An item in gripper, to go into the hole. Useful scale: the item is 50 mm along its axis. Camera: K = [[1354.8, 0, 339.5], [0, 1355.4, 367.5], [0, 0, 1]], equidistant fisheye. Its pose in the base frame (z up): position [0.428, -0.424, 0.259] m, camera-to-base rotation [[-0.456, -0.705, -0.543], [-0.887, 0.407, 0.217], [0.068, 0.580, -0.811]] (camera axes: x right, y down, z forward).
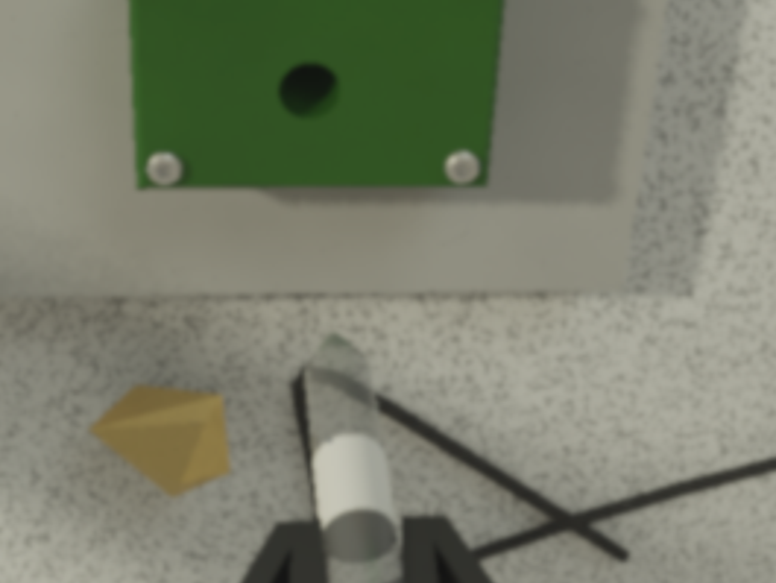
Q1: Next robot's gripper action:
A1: It's lined up and straight, so slide it straight in.

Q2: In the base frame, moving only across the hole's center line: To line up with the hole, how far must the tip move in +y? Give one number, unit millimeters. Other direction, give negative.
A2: -1.0

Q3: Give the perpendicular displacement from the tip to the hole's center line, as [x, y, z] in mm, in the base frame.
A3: [0.6, -1.0, 0.0]

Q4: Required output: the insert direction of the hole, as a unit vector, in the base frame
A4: [0.00, 0.00, -1.00]

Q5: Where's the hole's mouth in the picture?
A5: (309, 91)

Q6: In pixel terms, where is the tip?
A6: (333, 338)

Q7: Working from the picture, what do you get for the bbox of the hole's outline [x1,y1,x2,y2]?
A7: [278, 62, 340, 118]

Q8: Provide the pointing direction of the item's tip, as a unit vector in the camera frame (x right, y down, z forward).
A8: [-0.08, -0.58, 0.81]

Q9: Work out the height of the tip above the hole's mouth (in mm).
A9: 75.6

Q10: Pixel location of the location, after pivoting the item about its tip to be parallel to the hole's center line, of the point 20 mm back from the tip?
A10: (344, 435)

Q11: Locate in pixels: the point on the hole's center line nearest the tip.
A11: (338, 331)

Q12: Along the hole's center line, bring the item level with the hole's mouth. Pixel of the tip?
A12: (306, 96)
